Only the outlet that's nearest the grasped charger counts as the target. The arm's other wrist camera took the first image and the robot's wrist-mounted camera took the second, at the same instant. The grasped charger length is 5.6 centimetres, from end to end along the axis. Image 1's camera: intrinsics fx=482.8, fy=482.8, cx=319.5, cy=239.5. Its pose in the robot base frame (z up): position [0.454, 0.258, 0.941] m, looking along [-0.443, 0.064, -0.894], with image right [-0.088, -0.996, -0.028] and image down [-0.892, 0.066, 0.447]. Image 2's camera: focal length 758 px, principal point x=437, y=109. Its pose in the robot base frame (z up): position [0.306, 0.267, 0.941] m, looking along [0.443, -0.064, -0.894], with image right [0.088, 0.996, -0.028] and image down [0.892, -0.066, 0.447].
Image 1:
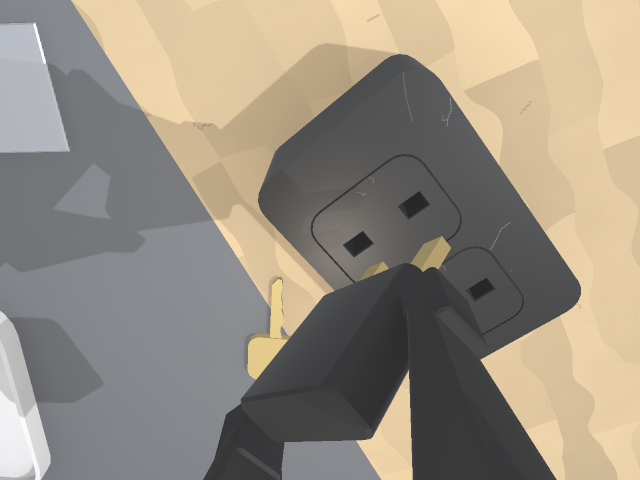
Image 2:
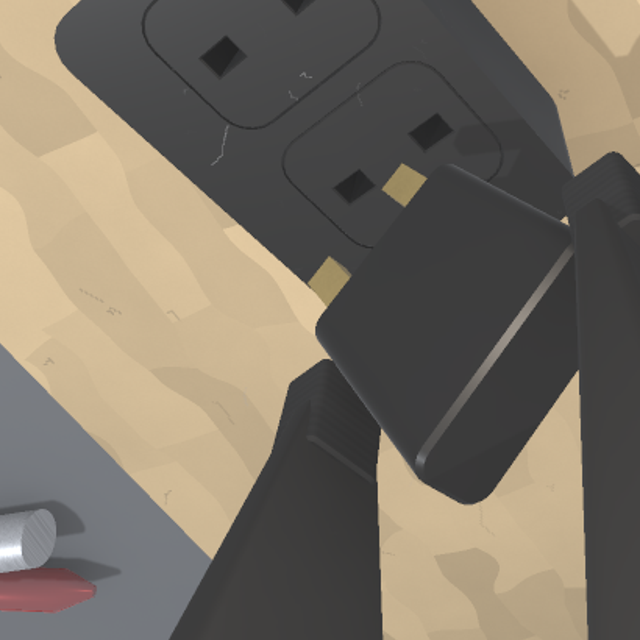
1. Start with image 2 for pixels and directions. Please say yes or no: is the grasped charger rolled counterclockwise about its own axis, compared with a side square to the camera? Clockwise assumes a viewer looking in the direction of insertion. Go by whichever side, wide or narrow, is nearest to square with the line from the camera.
Yes
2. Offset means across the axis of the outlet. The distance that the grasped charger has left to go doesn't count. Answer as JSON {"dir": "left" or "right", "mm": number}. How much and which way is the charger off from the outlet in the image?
{"dir": "left", "mm": 3.6}
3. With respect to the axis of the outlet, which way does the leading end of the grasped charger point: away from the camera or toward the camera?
Away
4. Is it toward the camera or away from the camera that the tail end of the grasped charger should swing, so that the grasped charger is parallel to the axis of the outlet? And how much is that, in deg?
19° away
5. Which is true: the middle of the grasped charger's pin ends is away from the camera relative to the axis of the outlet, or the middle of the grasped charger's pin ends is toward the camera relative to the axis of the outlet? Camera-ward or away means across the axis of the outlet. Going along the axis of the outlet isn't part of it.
Away
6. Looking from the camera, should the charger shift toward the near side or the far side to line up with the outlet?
Near side
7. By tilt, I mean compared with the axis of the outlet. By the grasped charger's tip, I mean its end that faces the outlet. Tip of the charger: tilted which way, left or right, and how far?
26° to the left
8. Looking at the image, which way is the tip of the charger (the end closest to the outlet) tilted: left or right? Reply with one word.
left
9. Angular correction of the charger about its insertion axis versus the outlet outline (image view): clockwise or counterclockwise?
clockwise
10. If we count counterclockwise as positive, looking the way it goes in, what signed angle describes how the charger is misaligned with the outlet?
3°
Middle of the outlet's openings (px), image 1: x=385, y=225
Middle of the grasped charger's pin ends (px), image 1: x=407, y=257
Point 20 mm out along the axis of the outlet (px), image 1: x=392, y=254
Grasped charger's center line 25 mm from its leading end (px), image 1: x=366, y=317
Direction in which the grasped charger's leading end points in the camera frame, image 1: [0.52, -0.56, 0.65]
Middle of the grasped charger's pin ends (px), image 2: x=361, y=227
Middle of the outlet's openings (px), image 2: x=392, y=161
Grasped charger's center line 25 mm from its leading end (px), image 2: x=421, y=278
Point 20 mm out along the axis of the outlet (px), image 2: x=383, y=213
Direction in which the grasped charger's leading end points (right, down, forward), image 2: [-0.47, -0.19, 0.86]
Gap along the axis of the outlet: 23.1 mm
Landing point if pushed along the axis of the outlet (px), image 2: x=374, y=164
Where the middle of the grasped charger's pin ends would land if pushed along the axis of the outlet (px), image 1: x=397, y=222
